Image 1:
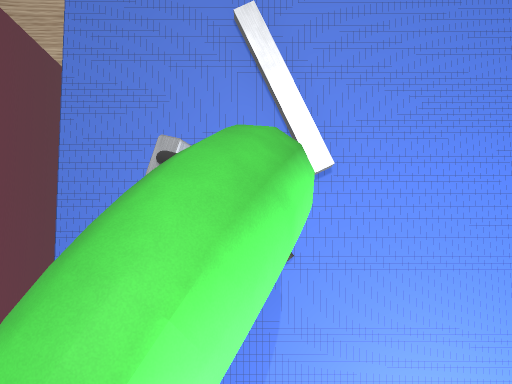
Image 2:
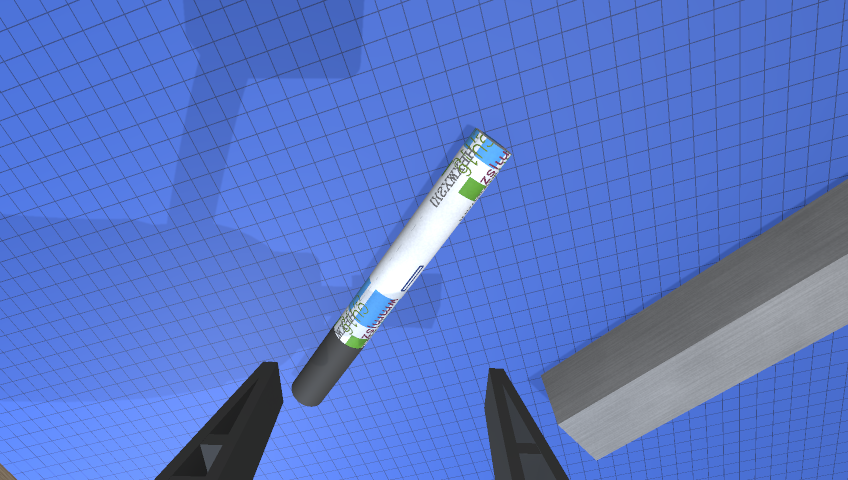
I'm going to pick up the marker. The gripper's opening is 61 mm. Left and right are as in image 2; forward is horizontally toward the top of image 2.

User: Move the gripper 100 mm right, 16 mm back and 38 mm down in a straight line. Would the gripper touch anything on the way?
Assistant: Yes.
